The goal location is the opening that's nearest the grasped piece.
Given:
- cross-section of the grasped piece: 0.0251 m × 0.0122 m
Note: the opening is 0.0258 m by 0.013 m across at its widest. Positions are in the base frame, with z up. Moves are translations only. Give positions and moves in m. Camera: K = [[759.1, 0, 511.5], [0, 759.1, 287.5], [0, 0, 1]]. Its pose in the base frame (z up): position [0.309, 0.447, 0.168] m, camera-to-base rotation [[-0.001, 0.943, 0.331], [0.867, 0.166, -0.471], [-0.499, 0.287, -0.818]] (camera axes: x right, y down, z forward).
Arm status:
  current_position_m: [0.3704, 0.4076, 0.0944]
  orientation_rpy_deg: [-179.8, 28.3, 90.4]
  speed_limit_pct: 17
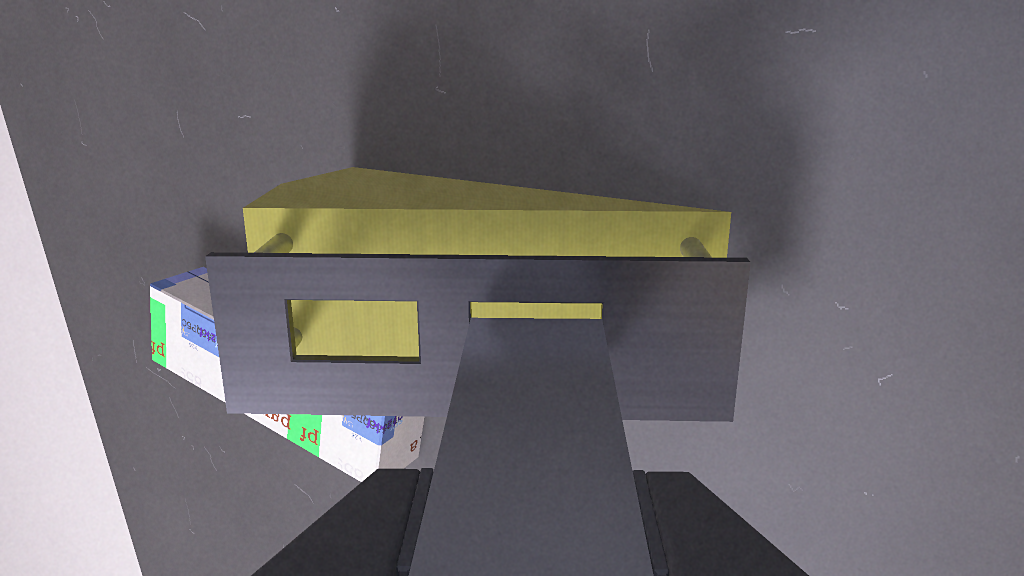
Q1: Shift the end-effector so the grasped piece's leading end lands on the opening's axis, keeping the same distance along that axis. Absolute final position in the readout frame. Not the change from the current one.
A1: [0.3692, 0.4076, 0.0944]
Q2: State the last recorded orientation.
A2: [-179.8, 28.3, 90.4]
